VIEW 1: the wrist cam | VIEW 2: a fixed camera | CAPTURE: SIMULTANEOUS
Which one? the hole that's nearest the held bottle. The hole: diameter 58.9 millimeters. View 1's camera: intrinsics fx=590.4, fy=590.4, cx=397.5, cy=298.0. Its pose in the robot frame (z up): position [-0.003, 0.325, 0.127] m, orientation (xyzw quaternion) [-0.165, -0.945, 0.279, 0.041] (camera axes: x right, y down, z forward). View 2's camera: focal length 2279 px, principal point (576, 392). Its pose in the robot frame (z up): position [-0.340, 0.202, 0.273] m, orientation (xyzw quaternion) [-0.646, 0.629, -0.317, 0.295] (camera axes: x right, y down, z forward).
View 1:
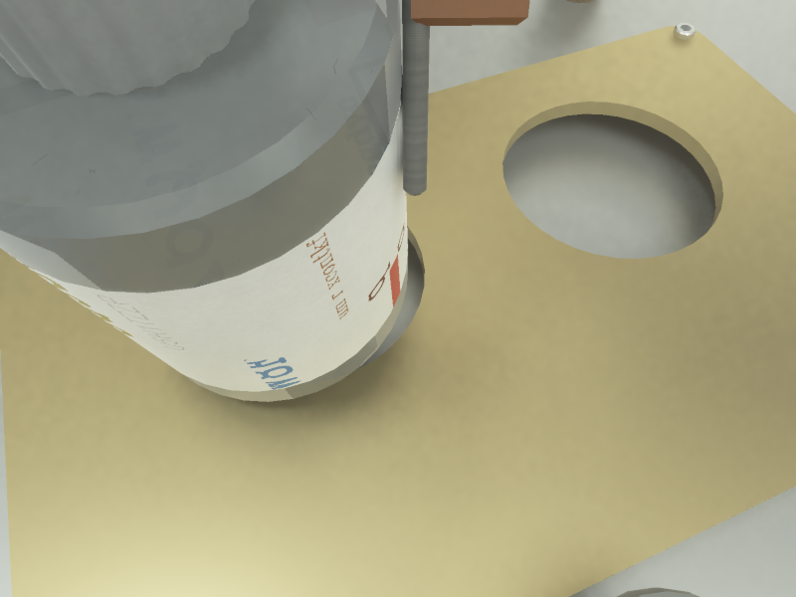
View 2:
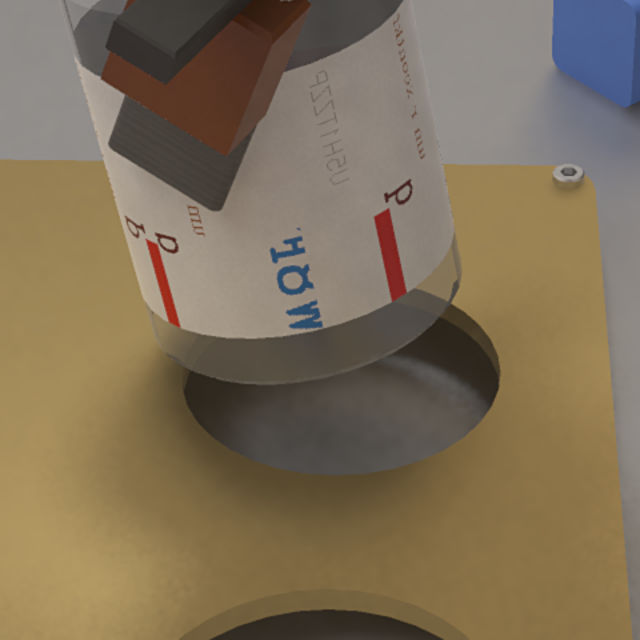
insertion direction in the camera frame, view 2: [-0.04, 0.78, 0.63]
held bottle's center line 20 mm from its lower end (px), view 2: (287, 208)
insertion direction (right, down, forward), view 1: [0.01, 0.54, 0.84]

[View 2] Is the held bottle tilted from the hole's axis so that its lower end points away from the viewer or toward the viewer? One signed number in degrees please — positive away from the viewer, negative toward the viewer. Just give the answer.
-6

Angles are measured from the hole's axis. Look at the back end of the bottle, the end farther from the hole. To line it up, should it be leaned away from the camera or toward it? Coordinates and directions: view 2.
Toward it
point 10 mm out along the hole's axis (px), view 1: (298, 249)

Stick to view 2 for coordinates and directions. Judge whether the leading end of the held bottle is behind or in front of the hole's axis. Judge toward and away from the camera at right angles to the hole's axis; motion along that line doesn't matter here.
behind

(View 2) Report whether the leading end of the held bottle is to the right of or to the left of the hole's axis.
left

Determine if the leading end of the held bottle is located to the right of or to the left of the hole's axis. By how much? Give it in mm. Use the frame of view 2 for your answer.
left, 5.6 mm
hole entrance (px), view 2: (342, 371)

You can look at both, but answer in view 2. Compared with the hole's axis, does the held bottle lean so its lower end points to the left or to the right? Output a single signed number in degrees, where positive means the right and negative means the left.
9
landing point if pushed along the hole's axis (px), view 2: (311, 350)
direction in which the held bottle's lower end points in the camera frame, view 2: [0.13, 0.82, 0.56]
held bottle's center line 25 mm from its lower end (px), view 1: (247, 217)
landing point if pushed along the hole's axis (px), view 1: (286, 301)
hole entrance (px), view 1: (304, 274)
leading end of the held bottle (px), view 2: (309, 301)
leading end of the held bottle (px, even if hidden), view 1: (277, 274)

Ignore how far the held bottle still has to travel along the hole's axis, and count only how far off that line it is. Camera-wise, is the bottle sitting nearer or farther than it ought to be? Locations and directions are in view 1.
nearer

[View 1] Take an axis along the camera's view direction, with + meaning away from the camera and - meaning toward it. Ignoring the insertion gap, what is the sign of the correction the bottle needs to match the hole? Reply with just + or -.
+
